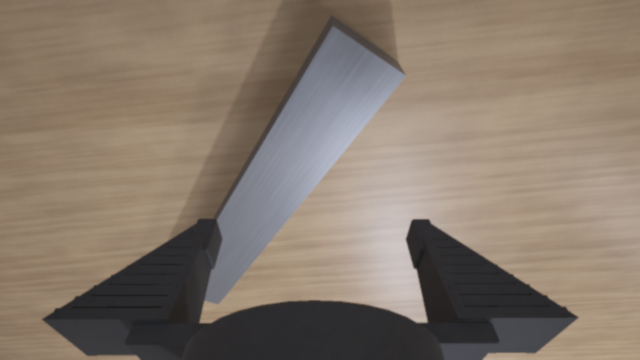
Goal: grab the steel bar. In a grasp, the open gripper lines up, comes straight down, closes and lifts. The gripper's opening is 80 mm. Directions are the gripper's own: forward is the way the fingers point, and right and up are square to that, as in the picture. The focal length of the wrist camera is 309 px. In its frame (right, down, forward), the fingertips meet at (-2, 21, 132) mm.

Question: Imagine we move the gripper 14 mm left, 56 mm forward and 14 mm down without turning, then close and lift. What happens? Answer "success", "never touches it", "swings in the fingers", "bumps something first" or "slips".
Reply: slips
